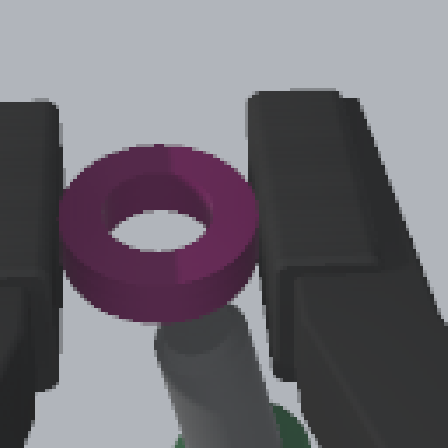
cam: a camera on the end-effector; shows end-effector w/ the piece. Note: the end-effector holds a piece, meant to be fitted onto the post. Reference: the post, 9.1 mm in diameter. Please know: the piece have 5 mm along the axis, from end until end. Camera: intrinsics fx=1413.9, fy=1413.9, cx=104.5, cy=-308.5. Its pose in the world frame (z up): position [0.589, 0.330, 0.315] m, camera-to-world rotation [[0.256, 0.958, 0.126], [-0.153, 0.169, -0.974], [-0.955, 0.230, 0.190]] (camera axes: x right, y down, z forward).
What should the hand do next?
Swing the piece's rear end 11.6 deg to the left and 2.7 deg further from the camera, pivoting on its leading end. Move the piece 1 mm to the right and 1 mm nearer to the camera. Then push it straight on.

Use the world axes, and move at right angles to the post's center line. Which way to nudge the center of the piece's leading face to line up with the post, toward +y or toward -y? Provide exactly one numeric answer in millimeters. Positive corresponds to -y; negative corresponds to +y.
-1

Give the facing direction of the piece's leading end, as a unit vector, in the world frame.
[0.95, -0.20, 0.23]

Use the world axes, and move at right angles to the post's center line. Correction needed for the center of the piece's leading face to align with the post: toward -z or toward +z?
-z

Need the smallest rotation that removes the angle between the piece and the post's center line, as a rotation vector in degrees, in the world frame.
[3, 12, -1]
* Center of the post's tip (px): (198, 325)
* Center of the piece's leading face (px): (159, 249)
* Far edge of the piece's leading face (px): (140, 183)
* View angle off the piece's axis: 47.1 deg
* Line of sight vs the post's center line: 45.9 deg
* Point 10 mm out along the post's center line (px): (172, 244)
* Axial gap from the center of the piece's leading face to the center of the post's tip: 9 mm
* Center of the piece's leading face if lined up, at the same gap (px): (175, 252)
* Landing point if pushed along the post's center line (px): (182, 322)
